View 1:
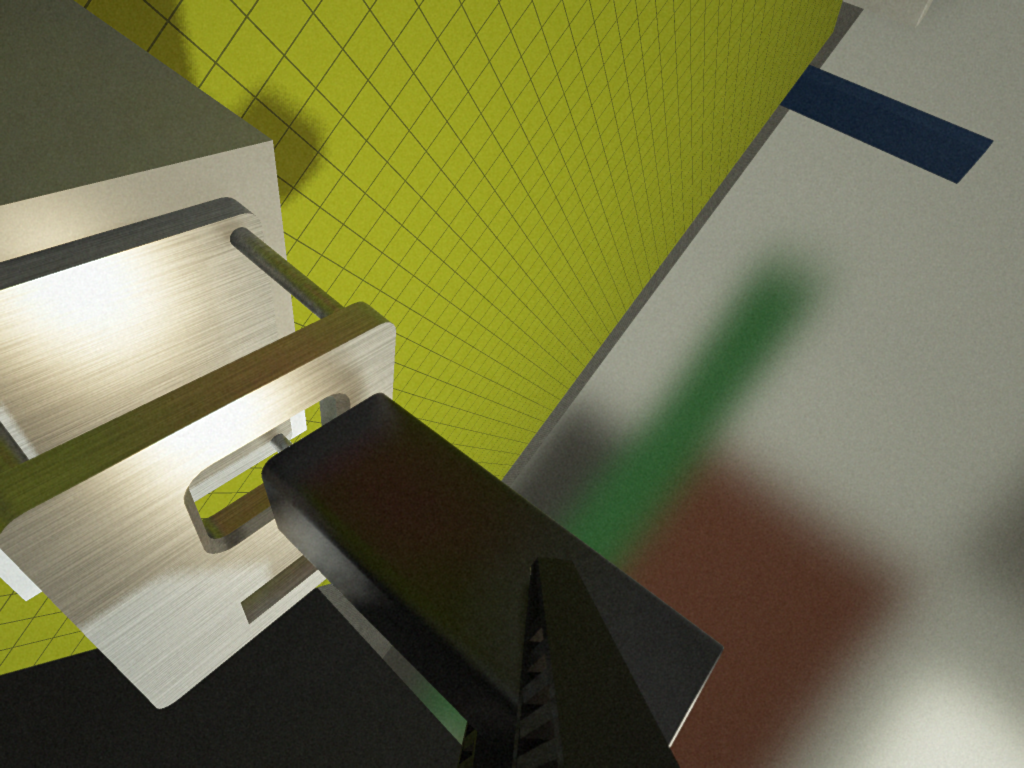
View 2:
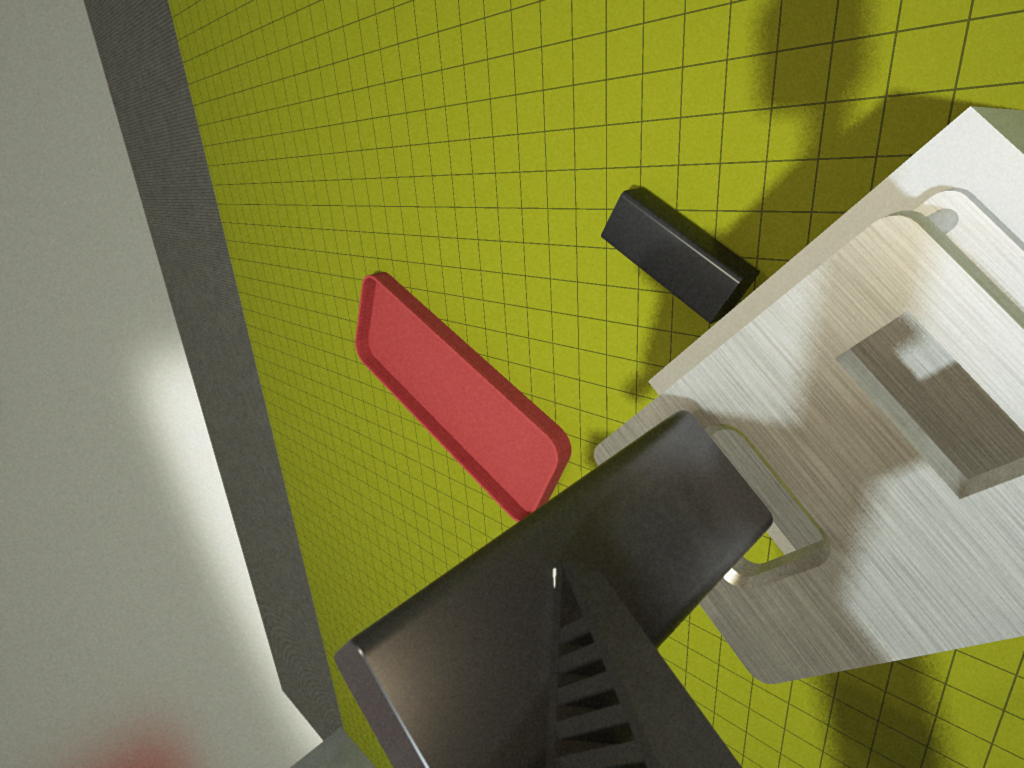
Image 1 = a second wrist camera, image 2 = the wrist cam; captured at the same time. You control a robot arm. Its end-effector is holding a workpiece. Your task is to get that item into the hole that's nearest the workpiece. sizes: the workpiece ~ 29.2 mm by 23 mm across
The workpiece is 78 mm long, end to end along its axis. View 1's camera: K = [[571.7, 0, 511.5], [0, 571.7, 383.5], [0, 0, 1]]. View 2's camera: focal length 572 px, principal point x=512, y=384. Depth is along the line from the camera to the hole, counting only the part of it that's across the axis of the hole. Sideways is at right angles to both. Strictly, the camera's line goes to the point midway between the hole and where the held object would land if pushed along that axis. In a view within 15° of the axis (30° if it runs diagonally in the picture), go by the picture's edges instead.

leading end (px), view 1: x=332, y=461
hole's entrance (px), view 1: x=280, y=473
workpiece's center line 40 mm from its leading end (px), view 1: x=475, y=584
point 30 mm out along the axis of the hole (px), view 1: x=381, y=576
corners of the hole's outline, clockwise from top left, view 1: x=190, y=484, x=341, y=394, x=344, y=464, x=217, y=552
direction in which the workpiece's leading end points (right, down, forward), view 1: [-0.76, -0.49, 0.42]
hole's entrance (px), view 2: x=732, y=509
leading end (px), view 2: x=696, y=482
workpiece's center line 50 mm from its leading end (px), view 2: x=532, y=621
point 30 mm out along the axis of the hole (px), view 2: x=661, y=582
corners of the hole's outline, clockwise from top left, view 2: x=653, y=474, x=727, y=425, x=828, y=551, x=737, y=585
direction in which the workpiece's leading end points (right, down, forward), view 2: [0.73, -0.37, 0.57]
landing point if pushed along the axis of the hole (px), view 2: x=705, y=473
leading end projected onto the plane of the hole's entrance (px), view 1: x=319, y=448
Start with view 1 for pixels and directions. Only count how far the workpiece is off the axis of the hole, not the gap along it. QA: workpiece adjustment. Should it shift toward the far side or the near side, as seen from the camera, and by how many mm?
Near side, 3 mm
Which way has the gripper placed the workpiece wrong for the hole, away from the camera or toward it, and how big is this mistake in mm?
Away from the camera, 3 mm.
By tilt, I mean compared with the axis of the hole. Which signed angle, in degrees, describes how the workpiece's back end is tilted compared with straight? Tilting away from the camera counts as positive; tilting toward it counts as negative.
-6°
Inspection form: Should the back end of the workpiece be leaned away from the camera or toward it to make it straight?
The back end should be leaned 6° away from the camera.
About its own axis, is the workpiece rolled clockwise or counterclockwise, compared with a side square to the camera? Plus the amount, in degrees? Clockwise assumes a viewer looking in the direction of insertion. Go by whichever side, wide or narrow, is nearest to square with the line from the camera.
clockwise, 23 degrees
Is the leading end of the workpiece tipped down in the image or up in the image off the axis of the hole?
down
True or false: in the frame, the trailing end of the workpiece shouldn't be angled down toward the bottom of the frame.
False
